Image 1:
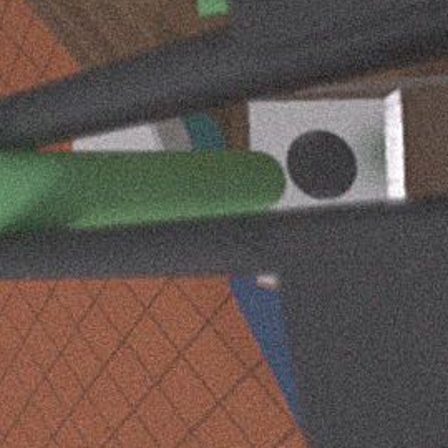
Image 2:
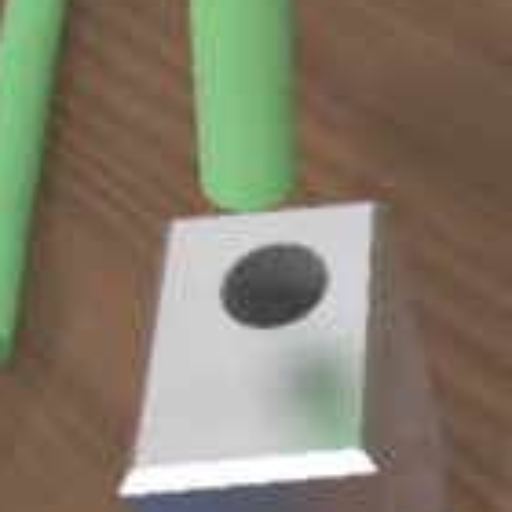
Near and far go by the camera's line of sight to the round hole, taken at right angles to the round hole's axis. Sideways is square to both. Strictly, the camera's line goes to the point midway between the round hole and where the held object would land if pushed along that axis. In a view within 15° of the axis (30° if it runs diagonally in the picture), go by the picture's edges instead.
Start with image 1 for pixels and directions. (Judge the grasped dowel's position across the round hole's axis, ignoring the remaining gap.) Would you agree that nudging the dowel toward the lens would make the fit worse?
Yes
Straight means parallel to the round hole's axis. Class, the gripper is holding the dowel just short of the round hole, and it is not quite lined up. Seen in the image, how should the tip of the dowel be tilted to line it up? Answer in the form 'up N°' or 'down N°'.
up 4°
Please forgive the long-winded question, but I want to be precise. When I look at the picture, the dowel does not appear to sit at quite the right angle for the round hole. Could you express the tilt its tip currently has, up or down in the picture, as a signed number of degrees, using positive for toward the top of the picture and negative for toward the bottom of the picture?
-4°
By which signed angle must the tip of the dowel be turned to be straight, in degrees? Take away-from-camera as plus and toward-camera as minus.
-11°
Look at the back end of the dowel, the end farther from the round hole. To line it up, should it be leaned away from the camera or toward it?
Away
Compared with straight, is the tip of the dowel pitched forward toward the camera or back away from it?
The tip is pitched back away from the camera.
